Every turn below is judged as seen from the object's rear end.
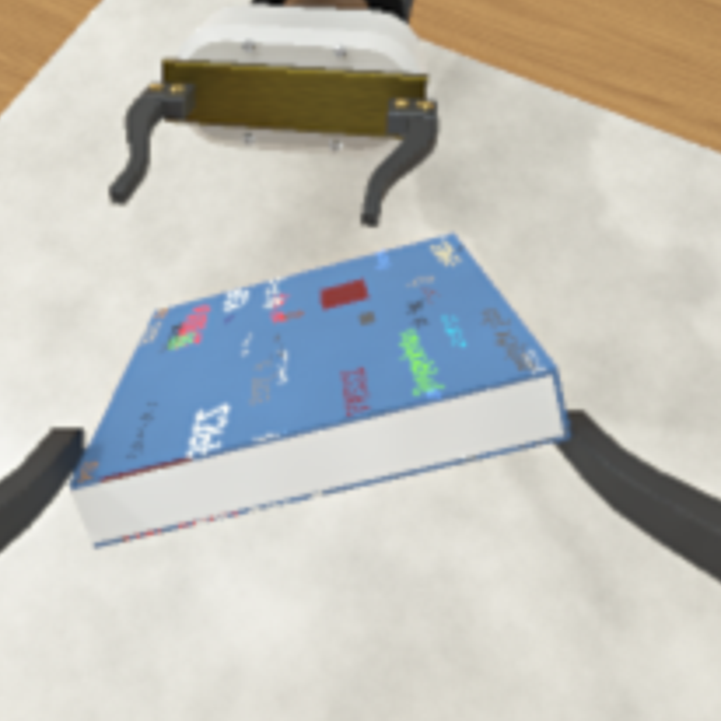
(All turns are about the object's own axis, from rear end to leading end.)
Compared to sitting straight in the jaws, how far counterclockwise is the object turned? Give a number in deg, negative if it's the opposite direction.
+12.7
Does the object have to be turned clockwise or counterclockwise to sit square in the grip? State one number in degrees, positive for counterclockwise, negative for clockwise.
-12.7
